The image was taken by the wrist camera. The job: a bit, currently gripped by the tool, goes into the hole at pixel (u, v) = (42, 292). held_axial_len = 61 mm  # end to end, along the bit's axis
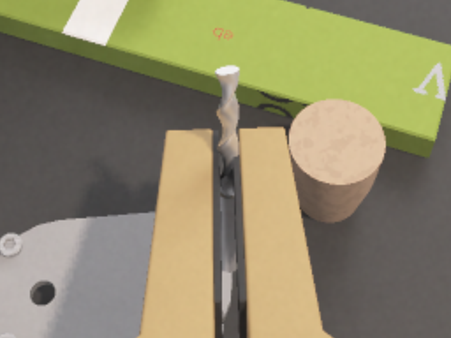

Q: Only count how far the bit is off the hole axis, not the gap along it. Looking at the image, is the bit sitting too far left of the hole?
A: No
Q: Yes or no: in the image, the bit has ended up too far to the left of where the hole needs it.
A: No
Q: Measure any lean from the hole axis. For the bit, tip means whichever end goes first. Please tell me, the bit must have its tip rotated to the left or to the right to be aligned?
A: To the right.
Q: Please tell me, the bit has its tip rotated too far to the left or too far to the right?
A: Too far to the left.
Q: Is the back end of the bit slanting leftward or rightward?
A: It slants rightward.
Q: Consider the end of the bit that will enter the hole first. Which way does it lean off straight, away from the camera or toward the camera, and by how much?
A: Toward the camera, 10°
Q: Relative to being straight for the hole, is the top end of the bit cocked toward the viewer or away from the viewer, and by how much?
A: Away from the viewer, 10°
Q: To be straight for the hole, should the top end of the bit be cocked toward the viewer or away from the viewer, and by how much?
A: Toward the viewer, 10°
